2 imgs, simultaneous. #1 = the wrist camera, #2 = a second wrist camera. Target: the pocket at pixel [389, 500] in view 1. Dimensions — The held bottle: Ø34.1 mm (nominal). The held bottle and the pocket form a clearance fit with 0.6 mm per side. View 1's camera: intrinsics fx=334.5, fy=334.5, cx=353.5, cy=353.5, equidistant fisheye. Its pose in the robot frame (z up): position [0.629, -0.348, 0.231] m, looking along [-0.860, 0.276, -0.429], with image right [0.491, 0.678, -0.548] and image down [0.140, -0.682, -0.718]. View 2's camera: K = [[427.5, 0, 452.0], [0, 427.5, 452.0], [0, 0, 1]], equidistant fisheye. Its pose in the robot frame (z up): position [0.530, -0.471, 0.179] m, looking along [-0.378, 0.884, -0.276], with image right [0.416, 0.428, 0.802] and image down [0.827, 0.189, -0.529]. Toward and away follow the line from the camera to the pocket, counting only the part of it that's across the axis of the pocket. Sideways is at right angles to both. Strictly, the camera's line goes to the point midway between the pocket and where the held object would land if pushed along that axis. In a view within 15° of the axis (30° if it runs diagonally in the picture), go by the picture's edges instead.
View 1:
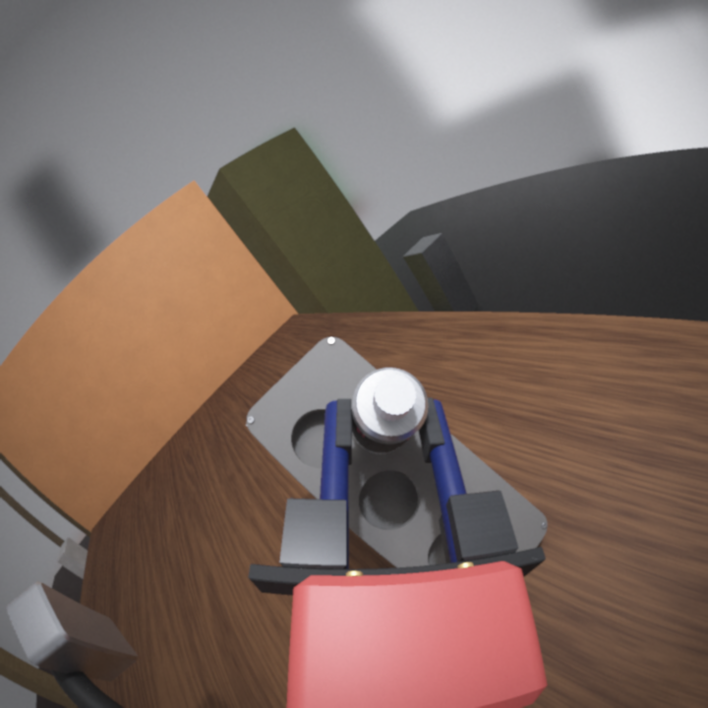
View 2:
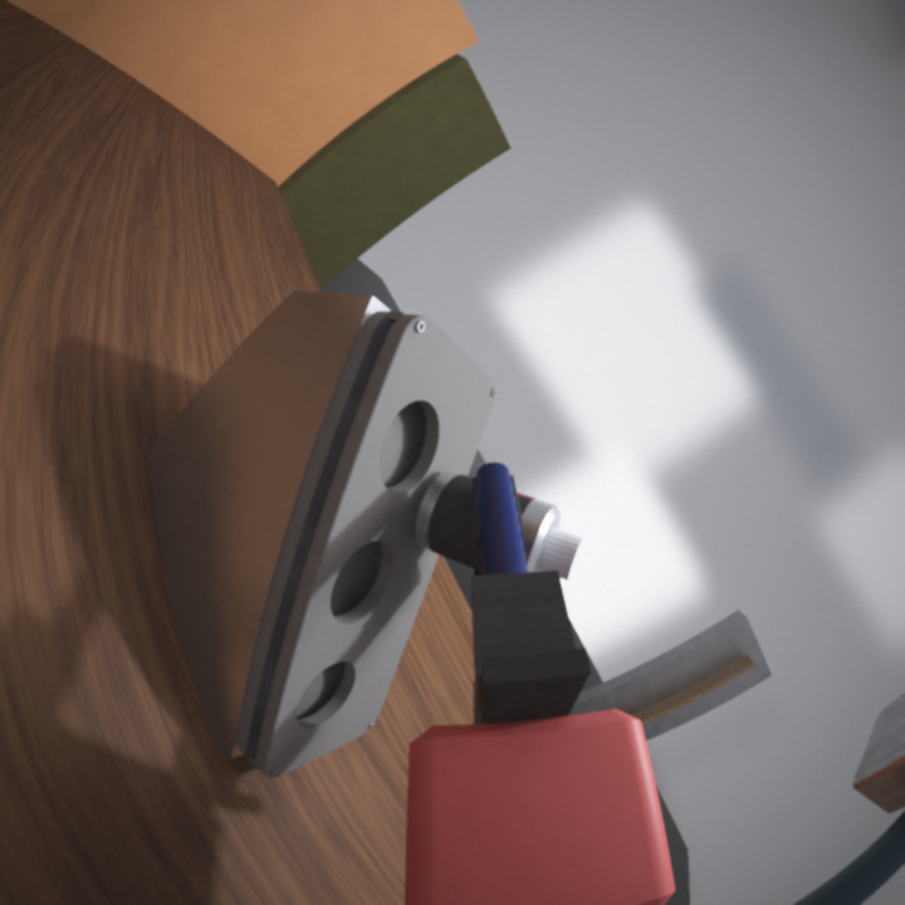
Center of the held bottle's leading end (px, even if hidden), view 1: [380, 425]
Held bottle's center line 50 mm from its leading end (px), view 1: [391, 402]
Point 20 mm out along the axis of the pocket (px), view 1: [394, 502]
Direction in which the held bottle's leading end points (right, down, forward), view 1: [-0.03, 0.41, 0.91]
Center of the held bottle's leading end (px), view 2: [434, 508]
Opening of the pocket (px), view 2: [364, 583]
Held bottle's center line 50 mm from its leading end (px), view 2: [547, 549]
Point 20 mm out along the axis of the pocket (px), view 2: [406, 607]
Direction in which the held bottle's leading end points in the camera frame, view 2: [-0.86, -0.27, 0.43]
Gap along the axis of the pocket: 2.1 mm
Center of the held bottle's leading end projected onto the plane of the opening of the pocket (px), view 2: [430, 506]
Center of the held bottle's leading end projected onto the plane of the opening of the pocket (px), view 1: [379, 426]
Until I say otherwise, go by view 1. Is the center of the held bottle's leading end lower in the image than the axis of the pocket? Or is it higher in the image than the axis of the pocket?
Higher
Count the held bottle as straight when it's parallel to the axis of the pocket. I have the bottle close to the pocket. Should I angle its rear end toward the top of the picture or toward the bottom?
Bottom
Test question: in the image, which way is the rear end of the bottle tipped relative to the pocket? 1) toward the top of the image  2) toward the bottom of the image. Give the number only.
1
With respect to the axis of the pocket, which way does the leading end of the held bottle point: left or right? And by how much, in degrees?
0°
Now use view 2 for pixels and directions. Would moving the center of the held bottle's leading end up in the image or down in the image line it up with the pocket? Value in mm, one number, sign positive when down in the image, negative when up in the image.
39.2
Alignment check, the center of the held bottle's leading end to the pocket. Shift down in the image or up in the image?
Down
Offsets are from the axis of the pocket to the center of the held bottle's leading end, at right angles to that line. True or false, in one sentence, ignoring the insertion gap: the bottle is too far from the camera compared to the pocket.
True, it is too far from the camera.
